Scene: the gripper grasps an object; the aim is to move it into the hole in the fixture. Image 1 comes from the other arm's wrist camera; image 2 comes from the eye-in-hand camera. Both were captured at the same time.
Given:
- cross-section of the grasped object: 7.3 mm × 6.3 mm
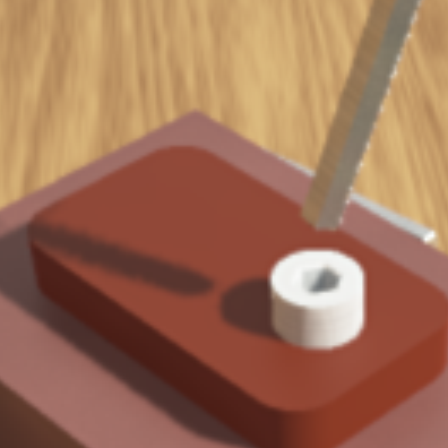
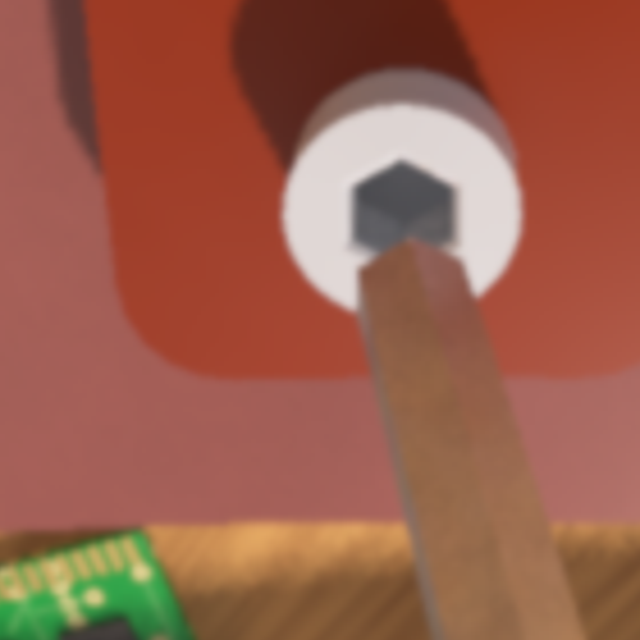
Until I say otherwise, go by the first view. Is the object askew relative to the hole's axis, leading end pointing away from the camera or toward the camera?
Away
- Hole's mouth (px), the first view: x=317, y=278
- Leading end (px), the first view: x=320, y=218
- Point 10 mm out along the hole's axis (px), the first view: x=317, y=228
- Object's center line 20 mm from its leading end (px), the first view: x=357, y=114
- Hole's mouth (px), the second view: x=402, y=215
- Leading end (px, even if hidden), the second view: x=408, y=283
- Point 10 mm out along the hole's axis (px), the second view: x=397, y=272
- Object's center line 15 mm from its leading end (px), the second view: x=454, y=446
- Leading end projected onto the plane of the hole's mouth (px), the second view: x=412, y=215
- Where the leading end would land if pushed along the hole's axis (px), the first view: x=320, y=276
